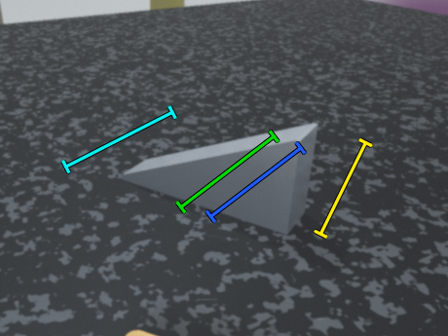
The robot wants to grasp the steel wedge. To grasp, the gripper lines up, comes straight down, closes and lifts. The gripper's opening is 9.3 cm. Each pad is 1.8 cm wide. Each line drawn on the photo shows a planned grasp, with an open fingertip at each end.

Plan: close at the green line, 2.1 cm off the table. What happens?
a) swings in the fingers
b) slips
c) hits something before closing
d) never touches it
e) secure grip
e
